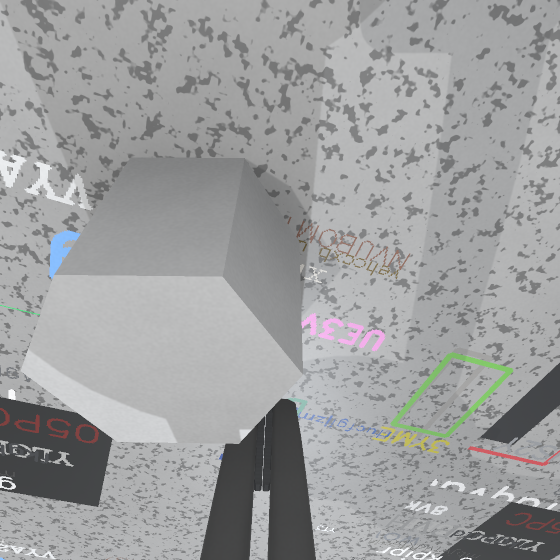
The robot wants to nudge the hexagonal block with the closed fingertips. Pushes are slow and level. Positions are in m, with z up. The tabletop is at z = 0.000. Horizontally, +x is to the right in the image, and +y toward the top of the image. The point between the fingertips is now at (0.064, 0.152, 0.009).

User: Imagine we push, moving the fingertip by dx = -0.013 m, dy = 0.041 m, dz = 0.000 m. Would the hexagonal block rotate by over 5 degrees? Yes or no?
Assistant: No
